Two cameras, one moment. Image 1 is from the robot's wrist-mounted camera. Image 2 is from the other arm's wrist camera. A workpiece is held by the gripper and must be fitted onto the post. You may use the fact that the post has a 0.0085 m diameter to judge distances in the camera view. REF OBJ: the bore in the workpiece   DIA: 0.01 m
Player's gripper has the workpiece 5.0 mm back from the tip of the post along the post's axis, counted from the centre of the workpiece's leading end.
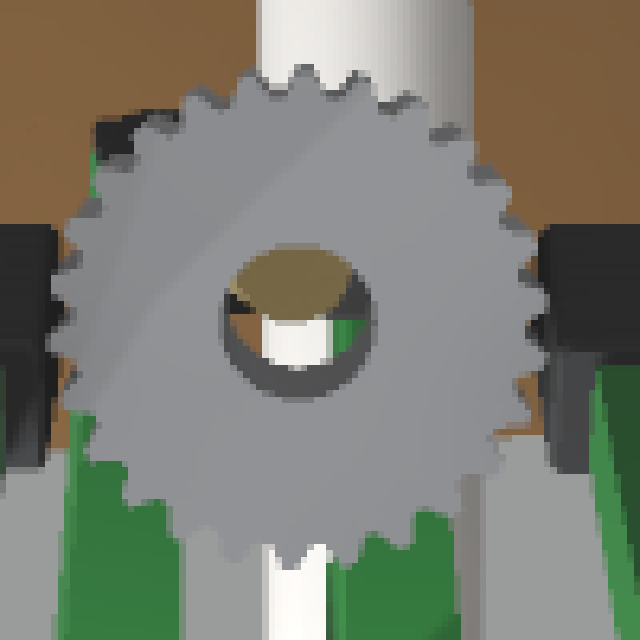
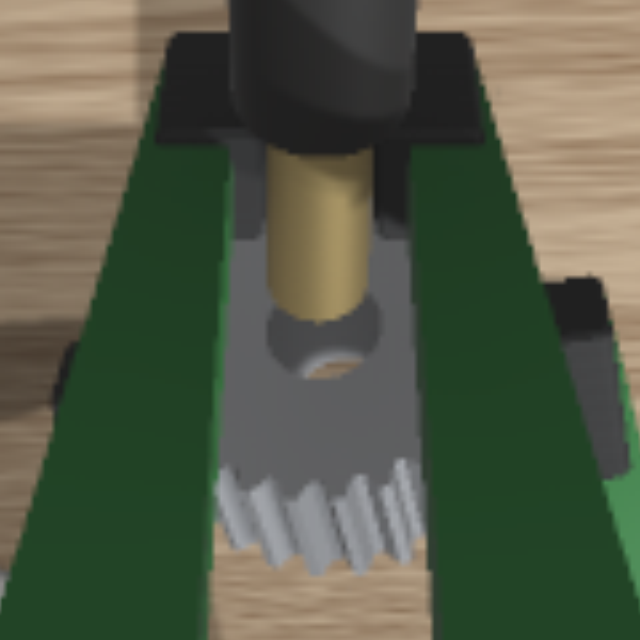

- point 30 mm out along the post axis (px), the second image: (313, 463)
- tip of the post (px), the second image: (317, 278)
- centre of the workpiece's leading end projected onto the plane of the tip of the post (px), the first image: (286, 286)
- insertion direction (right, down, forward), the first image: [-0.15, -0.03, 0.99]
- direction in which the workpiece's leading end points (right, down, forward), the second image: [-0.16, -0.71, -0.69]
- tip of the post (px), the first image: (293, 265)
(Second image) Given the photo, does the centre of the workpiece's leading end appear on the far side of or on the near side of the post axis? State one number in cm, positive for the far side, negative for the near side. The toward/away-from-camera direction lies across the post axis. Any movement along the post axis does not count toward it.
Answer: -0.15
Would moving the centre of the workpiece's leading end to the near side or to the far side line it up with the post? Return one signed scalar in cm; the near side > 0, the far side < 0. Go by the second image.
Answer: -0.15
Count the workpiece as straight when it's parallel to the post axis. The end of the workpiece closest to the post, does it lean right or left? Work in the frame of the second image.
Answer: It leans left.
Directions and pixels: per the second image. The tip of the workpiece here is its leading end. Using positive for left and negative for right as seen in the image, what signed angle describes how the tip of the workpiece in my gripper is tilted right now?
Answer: 9.8°
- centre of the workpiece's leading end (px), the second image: (323, 327)
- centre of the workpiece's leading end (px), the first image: (298, 295)
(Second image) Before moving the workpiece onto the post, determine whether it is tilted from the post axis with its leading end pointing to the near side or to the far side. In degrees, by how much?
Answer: far side, 0.1 degrees
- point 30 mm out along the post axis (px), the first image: (377, 323)
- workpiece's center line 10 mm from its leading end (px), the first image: (297, 316)
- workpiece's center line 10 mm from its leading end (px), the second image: (341, 390)
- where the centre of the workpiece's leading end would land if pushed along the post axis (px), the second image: (324, 293)
